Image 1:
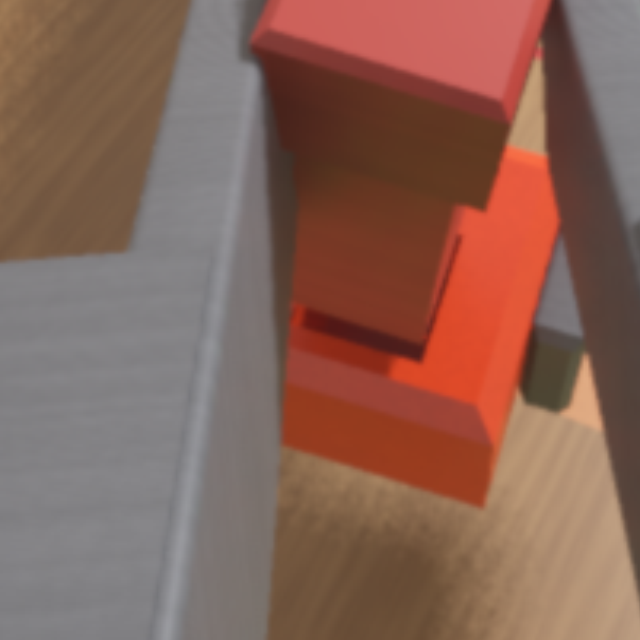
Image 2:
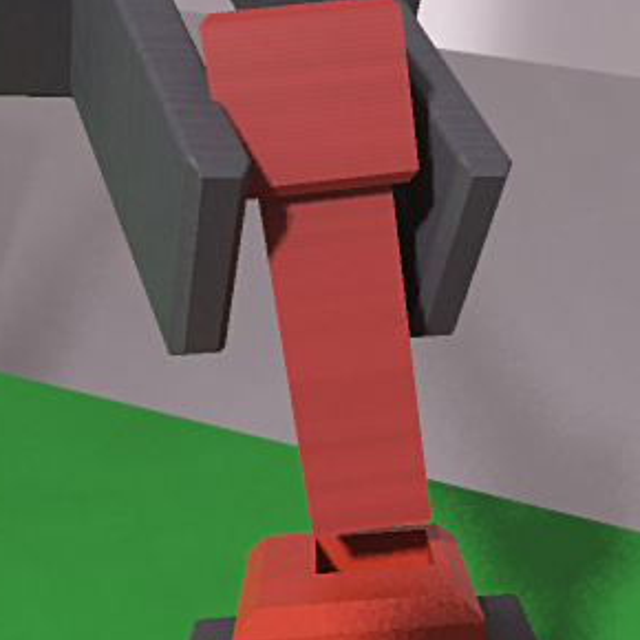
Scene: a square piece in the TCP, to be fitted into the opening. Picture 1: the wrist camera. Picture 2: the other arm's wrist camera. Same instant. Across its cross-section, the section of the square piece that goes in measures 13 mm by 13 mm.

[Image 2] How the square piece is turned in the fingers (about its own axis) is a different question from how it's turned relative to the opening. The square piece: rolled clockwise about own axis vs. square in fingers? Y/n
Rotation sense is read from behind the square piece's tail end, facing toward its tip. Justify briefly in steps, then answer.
Across its tip, its midline runs from (313, 517) to (426, 502)
Square in the fingers, that would run from (317, 524) to (420, 496)
So it's rolled about 21° clockwise
Final answer: yes
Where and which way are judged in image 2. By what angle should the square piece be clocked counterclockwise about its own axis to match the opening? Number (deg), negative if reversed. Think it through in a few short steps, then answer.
Across its tip, its midline runs from (313, 517) to (426, 502)
Matched to the opening, that would run from (313, 517) to (426, 502)
So it's rolled about 0°
Final answer: 0
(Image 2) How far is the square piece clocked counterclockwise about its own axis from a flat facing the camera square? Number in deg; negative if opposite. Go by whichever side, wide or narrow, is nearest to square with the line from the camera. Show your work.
Across its tip, its midline runs from (313, 517) to (426, 502)
Square to the camera, that would run from (313, 517) to (426, 502)
So it's rolled about 0°
Final answer: 0
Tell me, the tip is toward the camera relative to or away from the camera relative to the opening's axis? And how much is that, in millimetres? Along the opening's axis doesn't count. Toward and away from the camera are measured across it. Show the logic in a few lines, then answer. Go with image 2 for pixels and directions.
Image 2: tip at (369, 510), opening at (373, 550)
Image 1: tip at (377, 258), opening at (377, 278)
Let g be the gap along the axis, d the offset away from image 2's camera, and s the offset to the right in image 2
s ≈ 0.0 mm
In image 2 it looks 4.7 mm out along the axis: 0.95 g + 0.32 d = 4.7
In image 1 it looks 1.8 mm out along the axis: 0.35 g - 0.87 d + 0.35 s = 1.8
Solving: g = 5.0 mm, d = -0.1 mm
Final answer: toward, 0.1 mm
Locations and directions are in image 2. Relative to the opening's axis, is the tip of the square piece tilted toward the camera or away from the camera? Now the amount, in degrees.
away, 2°
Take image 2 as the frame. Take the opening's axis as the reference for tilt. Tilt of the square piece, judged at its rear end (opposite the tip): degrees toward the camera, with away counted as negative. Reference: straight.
2°
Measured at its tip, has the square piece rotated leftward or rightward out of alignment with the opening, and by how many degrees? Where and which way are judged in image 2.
Rightward, 4°
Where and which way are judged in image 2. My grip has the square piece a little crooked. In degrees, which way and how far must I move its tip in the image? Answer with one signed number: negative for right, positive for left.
4°
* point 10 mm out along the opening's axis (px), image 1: (375, 238)
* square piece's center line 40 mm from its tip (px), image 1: (408, 49)
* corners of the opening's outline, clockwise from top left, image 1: (335, 197), (463, 235), (422, 364), (287, 323)
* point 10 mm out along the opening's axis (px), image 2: (367, 467)
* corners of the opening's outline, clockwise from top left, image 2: (315, 537), (425, 529), (435, 564), (315, 574)
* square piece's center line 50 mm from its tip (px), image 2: (302, 30)
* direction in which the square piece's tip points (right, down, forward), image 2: [0.10, 0.92, 0.38]
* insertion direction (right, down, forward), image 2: [0.04, 0.94, 0.34]
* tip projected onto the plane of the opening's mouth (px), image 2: (372, 550)
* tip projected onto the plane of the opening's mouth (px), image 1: (378, 277)
